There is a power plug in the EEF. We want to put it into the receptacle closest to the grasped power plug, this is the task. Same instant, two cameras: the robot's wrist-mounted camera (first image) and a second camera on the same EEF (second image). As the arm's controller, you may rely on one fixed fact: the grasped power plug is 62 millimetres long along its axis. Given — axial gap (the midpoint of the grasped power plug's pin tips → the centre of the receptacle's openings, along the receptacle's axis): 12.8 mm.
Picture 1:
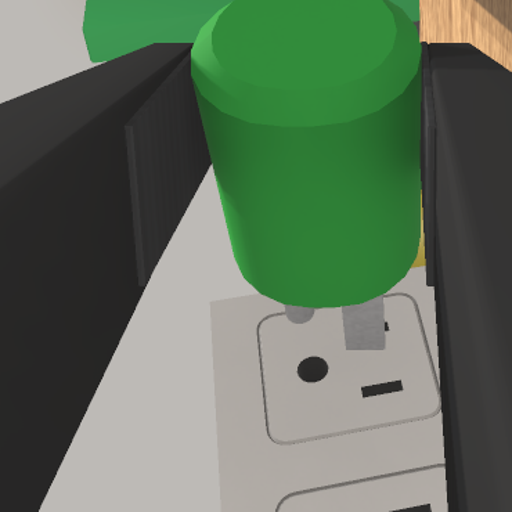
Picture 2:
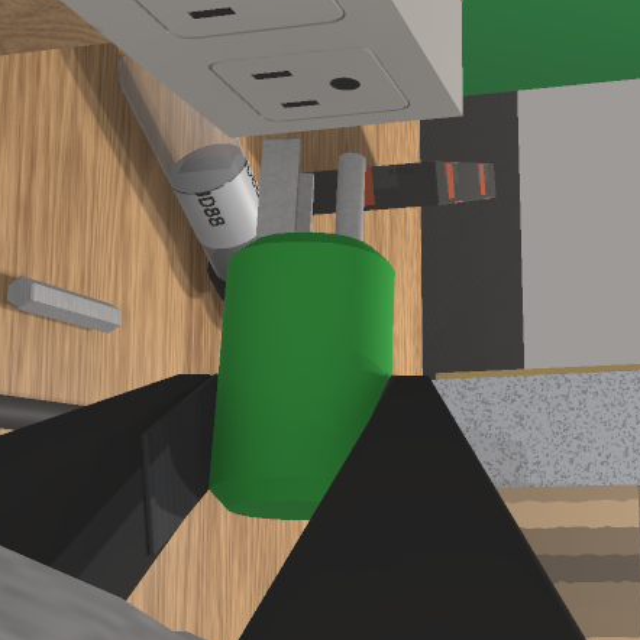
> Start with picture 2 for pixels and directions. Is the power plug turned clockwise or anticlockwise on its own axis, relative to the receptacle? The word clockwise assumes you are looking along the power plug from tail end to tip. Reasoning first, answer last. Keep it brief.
Across its tip, its midline runs from [272, 157] to [365, 156]
Matched to the receptacle, that would run from [275, 161] to [363, 152]
So it's rolled about 11° clockwise
Final answer: clockwise
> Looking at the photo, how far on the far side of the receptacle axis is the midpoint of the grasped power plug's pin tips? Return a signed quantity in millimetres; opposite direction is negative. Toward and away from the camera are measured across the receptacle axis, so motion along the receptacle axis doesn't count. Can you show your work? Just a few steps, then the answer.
Picture 2: tip at [318, 156], receptacle at [313, 87]
Picture 1: tip at [335, 312], receptacle at [346, 363]
Let g be the gap along the axis, d the offset away from picture 2's camera, and s the offset to the right in picture 2
s ≈ 1.2 mm
In picture 2 it looks 11.9 mm out along the axis: 0.91 g + 0.41 d = 11.9
In picture 1 it looks 8.3 mm out along the axis: 0.59 g + 0.77 d + 0.24 s = 8.3
Solving: g = 12.8 mm, d = 0.6 mm
Final answer: 0.6
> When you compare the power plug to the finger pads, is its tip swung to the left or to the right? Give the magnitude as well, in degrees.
1 deg left
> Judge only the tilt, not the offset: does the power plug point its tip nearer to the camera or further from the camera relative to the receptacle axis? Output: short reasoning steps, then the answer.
If it were straight, the power plug would be seen about 70° from end-on
It's seen about 62° from end-on
Its tail end leans 70 - 62 = 8° nearer to the camera, so its tip points further from the camera
Final answer: further
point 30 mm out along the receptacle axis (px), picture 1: [335, 244]
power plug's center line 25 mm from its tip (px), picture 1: [325, 221]
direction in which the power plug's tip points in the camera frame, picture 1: [0.01, 0.70, 0.72]
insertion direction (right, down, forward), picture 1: [0.02, 0.78, 0.62]
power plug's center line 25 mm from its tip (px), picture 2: [311, 289]
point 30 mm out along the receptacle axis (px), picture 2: [310, 249]
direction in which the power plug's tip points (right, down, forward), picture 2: [0.00, -0.95, 0.32]
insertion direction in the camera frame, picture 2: [-0.01, -0.98, 0.19]
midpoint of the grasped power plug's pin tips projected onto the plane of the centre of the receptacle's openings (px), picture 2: [320, 88]
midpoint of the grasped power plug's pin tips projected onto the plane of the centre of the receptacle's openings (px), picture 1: [340, 360]
